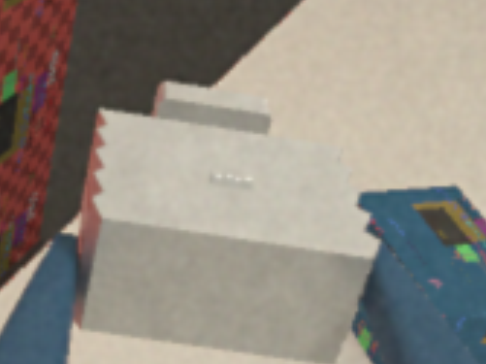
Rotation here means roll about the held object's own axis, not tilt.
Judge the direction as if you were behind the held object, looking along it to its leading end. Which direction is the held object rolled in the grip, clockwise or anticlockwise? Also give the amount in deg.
clockwise, 9°

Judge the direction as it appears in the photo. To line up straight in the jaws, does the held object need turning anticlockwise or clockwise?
anticlockwise

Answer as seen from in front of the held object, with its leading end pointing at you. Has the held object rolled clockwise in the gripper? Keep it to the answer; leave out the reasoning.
no
